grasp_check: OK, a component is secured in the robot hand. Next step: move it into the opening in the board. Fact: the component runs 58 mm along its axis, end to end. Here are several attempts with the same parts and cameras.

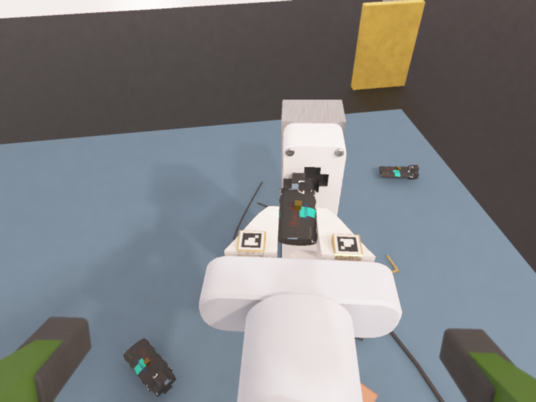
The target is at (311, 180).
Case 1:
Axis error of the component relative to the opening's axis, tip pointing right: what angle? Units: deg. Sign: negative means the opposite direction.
+1
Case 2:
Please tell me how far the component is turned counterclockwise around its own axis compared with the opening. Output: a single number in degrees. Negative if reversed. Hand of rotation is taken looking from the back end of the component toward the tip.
-1
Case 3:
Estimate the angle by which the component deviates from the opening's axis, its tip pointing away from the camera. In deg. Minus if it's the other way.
-3
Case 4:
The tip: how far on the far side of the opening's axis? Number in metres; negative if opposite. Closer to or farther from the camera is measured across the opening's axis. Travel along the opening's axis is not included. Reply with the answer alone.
+0.0007
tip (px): (297, 183)

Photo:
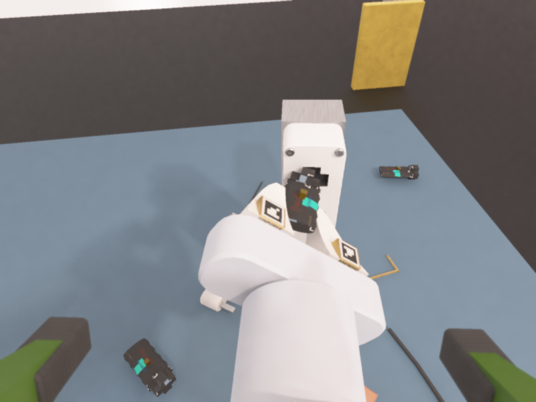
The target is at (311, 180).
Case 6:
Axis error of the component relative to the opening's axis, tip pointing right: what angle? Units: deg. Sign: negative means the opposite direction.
+7
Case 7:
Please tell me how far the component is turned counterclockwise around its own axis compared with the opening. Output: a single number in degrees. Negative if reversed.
-15
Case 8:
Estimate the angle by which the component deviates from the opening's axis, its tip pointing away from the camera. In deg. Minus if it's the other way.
+9
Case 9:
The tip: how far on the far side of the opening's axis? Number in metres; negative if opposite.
-0.0034
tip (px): (304, 180)

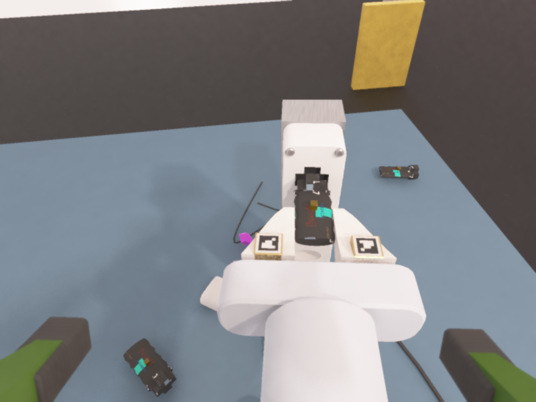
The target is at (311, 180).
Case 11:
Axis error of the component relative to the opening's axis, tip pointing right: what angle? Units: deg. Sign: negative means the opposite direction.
0
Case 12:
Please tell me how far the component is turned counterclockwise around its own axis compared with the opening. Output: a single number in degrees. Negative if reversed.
0
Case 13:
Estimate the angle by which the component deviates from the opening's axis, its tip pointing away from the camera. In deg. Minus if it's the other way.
0
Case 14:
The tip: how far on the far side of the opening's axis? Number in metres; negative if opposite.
0.0000
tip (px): (311, 184)

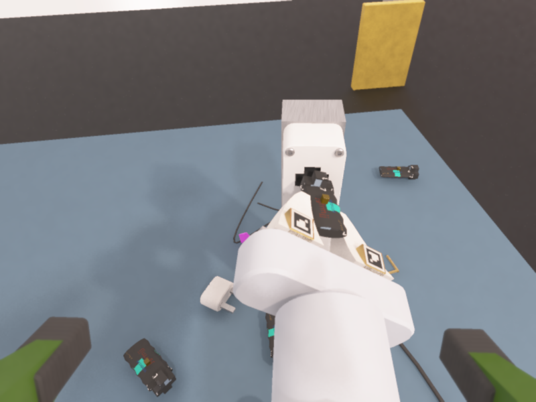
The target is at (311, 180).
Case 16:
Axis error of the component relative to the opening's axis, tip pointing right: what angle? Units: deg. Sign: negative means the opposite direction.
-6
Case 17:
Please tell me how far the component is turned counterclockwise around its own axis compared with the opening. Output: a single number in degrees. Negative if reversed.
-15
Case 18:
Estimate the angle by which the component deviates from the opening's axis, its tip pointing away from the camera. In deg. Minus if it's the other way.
+5
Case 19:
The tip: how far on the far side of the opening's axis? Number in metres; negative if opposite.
+0.0013
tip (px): (315, 182)

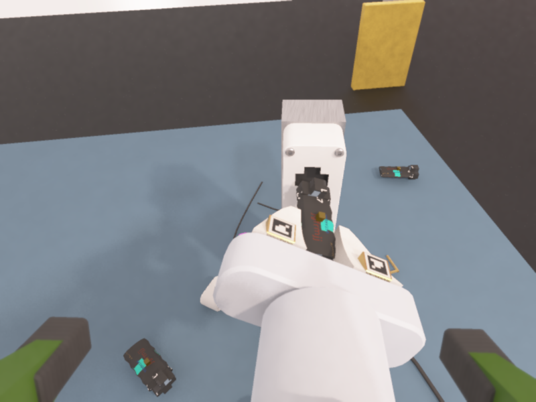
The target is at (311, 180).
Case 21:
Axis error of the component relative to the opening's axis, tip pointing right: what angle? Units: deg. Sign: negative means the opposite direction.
-2
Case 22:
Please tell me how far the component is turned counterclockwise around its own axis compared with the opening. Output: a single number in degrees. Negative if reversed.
-23
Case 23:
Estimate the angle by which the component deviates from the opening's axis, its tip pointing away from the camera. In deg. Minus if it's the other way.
-12
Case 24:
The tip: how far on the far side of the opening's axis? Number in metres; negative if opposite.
-0.0050
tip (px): (312, 187)

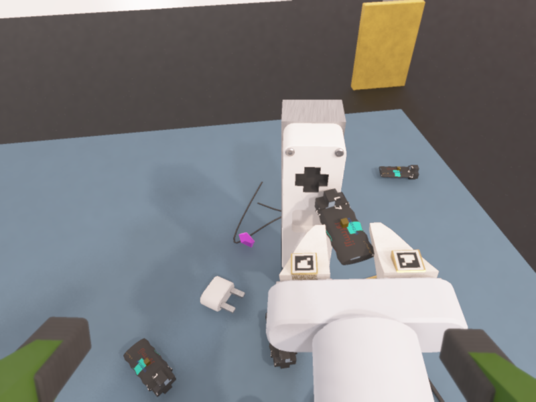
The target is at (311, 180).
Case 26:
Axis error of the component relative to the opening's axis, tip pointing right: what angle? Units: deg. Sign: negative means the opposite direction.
-17
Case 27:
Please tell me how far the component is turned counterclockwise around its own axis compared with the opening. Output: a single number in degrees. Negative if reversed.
+2
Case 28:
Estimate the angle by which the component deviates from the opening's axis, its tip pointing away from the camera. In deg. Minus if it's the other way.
-10
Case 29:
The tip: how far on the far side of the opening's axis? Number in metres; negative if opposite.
+0.0149
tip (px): (328, 198)

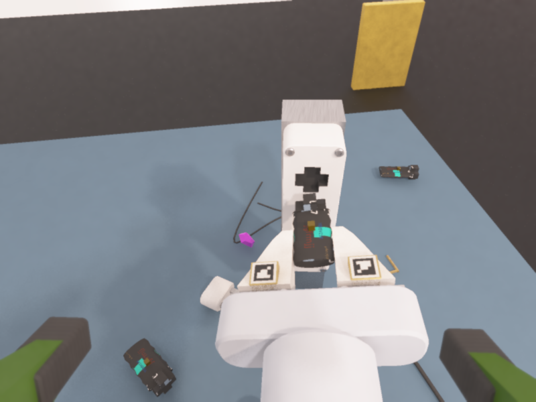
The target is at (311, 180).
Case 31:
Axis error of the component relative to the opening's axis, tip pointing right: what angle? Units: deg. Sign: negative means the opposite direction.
-1
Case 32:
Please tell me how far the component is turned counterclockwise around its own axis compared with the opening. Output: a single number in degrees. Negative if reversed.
+8
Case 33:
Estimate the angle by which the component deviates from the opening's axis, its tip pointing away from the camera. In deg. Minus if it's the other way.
+2
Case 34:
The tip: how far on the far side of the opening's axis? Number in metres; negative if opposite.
+0.0089
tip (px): (310, 204)

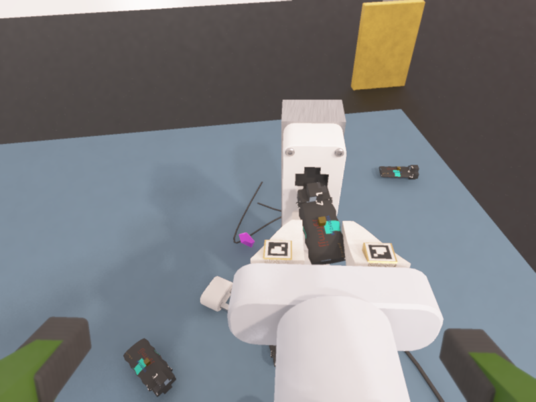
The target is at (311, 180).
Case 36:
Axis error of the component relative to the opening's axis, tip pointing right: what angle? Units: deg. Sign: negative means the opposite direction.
-10
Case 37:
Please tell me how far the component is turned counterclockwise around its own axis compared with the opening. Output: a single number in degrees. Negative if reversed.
0
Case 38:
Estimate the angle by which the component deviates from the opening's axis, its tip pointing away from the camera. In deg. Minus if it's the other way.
-17
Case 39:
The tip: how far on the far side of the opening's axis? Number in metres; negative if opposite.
+0.0002
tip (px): (311, 191)
